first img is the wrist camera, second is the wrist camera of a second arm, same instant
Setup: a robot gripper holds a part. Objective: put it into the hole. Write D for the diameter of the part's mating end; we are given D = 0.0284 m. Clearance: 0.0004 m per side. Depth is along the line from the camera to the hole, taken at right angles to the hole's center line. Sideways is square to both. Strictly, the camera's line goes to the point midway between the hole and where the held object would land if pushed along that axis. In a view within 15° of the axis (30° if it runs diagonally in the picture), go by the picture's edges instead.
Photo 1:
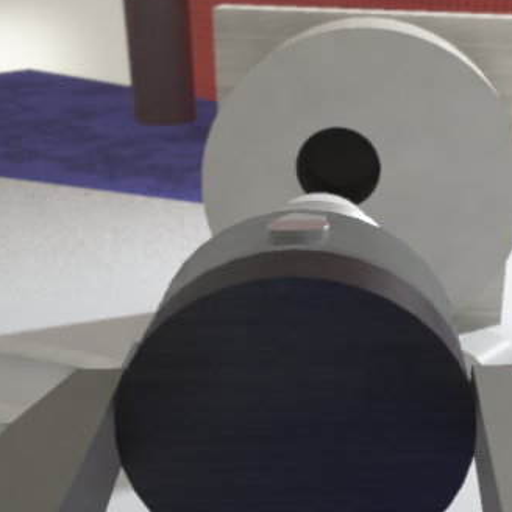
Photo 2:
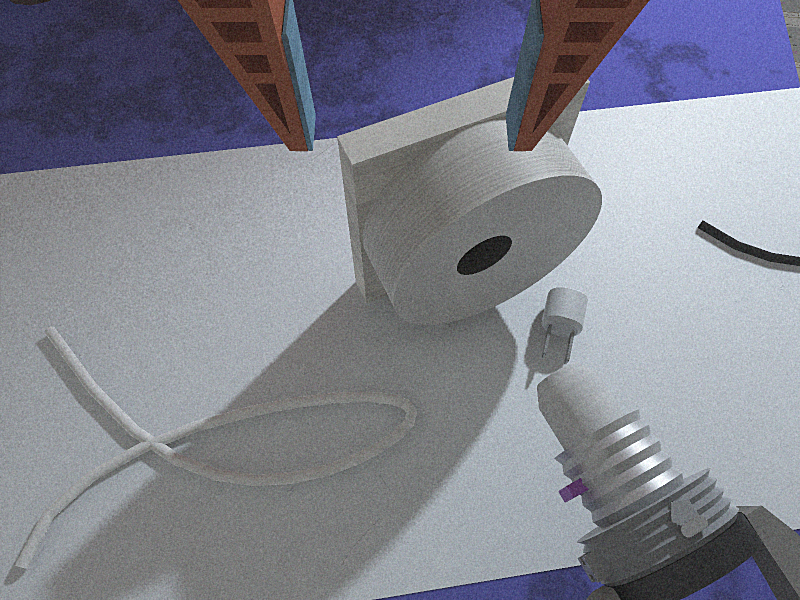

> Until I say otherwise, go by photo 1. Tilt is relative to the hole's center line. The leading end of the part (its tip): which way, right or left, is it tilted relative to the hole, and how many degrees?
Left, 3°
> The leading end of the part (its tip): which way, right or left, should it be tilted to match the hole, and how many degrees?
Right, 3°
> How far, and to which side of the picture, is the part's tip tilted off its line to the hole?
3° to the left
